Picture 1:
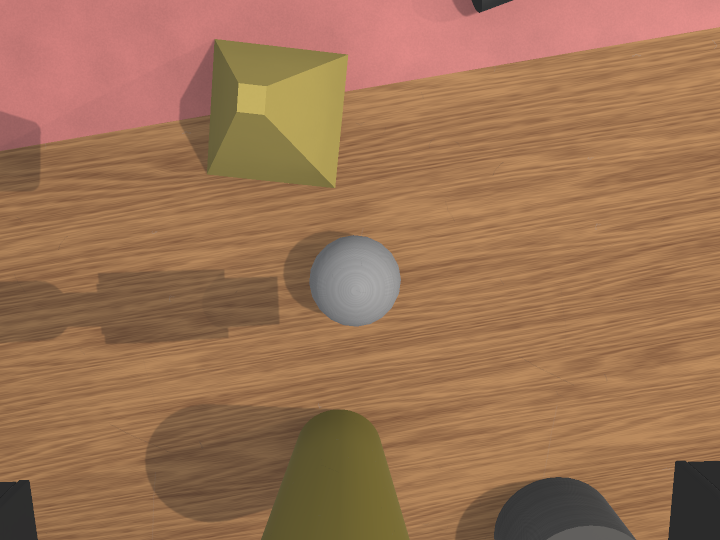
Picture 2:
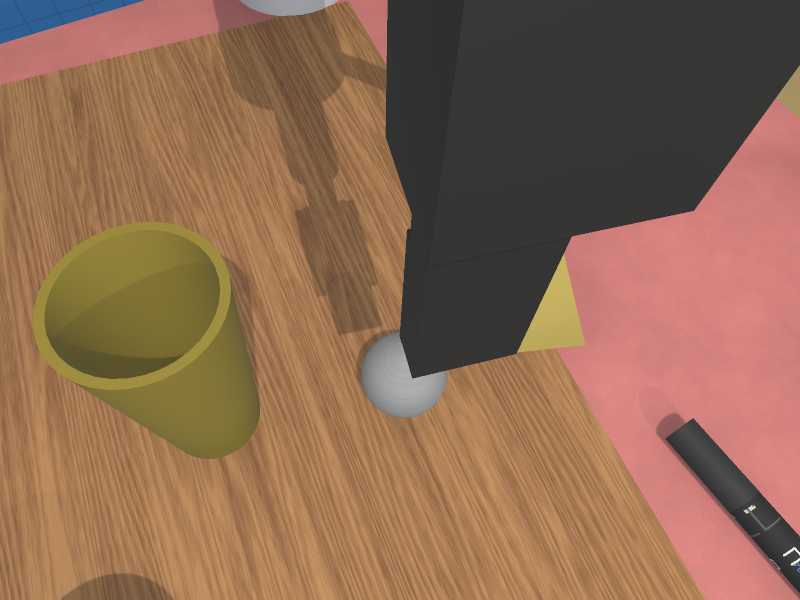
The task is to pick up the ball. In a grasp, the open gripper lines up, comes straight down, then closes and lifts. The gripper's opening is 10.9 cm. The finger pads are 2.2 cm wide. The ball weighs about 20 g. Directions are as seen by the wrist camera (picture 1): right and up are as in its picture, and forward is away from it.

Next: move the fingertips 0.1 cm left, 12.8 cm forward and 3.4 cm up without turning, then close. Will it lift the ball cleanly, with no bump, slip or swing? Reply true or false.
false

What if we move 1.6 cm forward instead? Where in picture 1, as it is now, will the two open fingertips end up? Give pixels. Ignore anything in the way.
(84, 497) and (625, 481)

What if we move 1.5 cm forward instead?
(82, 499) and (627, 482)

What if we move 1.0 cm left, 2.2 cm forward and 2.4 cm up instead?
(50, 372) and (566, 359)

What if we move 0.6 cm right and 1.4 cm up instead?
(74, 456) and (704, 438)

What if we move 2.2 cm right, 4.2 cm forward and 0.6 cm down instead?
(226, 478) and (665, 465)
